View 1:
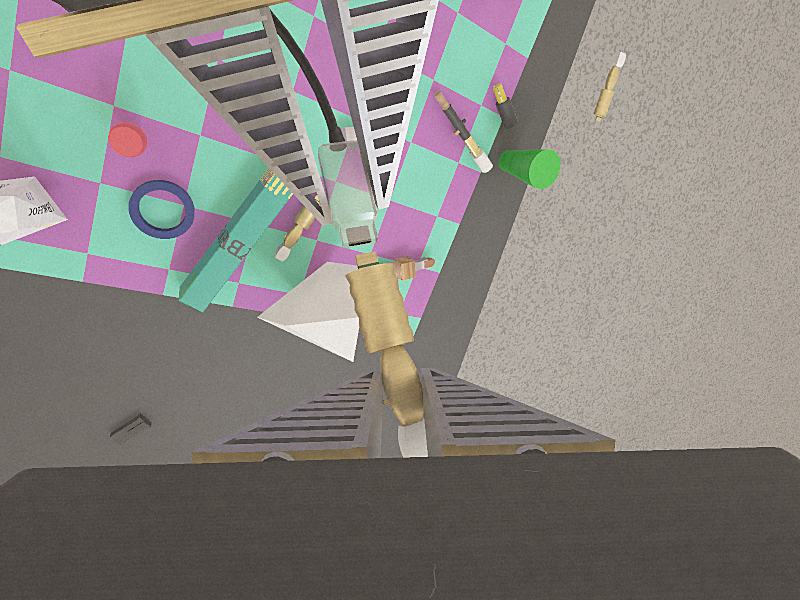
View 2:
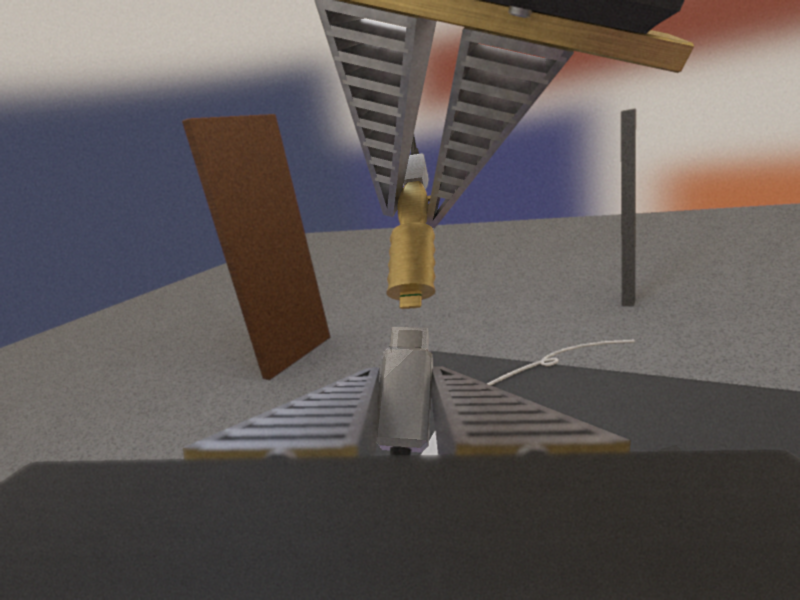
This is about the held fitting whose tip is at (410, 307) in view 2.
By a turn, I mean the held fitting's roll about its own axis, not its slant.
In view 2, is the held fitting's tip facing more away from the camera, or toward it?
toward
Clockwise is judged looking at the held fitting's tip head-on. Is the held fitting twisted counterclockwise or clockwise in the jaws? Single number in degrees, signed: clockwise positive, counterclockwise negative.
-15.3
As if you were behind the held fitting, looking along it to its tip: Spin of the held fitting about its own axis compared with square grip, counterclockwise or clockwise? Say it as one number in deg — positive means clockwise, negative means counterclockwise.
15.3
